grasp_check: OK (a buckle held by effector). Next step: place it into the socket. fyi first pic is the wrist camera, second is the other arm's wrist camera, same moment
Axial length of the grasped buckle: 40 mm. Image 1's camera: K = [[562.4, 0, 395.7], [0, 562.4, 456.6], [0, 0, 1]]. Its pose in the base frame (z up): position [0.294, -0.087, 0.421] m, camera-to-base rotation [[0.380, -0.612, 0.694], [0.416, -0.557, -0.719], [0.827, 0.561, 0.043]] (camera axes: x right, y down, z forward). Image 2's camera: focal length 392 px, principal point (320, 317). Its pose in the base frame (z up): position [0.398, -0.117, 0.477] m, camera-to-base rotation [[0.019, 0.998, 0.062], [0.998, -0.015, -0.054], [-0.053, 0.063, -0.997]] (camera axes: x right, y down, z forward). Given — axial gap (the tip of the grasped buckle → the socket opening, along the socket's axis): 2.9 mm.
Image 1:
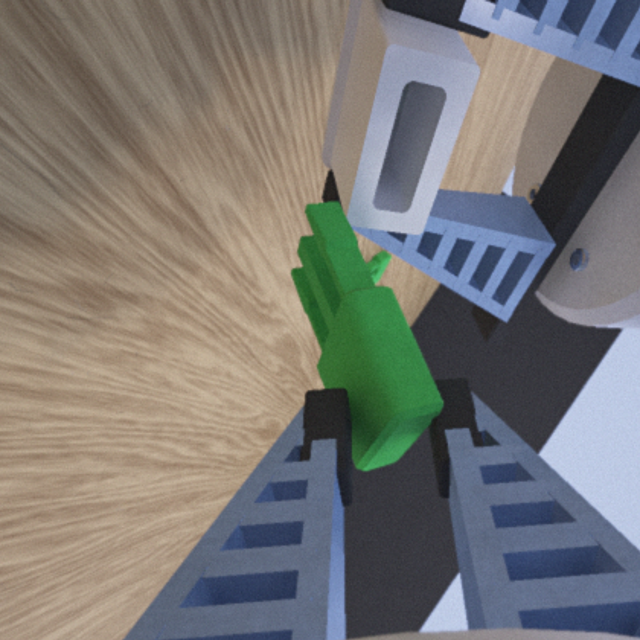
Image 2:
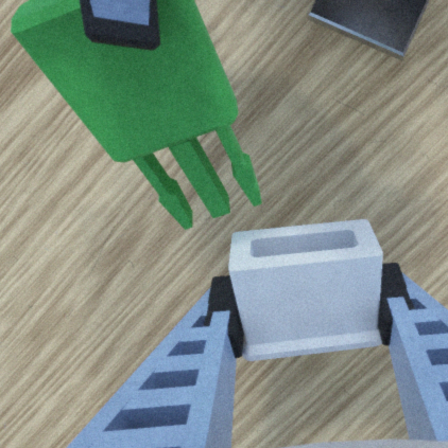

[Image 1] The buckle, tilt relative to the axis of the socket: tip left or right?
Left

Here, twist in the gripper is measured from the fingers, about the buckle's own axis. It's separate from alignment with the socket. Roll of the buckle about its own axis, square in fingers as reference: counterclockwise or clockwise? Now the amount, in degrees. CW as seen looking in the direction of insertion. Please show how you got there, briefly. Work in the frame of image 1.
Across its tip, its midline runs from (297, 242) to (328, 239)
Square in the fingers, that would run from (297, 246) to (328, 235)
So it's rolled about 20° clockwise
Answer: Clockwise, 20°

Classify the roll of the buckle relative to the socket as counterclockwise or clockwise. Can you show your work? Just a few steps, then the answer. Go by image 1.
Across its tip, its midline runs from (297, 242) to (328, 239)
Matched to the socket, that would run from (297, 241) to (328, 239)
So it's rolled about 2° counterclockwise
Answer: Counterclockwise

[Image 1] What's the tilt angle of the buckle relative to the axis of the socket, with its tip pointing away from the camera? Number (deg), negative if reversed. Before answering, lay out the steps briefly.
Tip at (313, 240)
30 mm back along its center line: (375, 389)
If it were straight, that would be at (338, 368)
The difference has a component of 40.7 px away from the camera
At about 4.24 px/mm, that's 40.7 / 4.24 = 9.6 mm
Its rear end leans asin(9.6 / 30) = 19° that way, so its tip points toward the camera
Answer: -19

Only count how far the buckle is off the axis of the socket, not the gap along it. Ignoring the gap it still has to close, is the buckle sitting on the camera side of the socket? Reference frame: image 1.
No
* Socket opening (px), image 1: (407, 153)
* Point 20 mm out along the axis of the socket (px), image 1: (436, 228)
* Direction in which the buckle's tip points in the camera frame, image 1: [-0.37, -0.90, 0.23]
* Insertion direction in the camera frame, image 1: [-0.20, -0.83, 0.52]
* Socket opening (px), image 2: (303, 243)
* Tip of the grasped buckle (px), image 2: (222, 208)
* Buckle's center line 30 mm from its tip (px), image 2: (135, 62)
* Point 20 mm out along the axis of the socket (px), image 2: (294, 136)
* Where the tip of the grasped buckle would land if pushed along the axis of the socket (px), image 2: (224, 220)
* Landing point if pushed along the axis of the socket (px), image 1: (311, 230)

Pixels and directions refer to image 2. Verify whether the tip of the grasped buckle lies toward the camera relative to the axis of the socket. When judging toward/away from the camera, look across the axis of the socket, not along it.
No

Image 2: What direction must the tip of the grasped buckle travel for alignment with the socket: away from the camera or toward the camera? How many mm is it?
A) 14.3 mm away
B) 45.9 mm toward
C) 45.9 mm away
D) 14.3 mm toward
D

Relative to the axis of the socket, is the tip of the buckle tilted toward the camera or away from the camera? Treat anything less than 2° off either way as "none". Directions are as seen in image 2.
Away

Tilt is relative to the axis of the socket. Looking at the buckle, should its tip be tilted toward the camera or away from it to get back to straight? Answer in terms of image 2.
toward
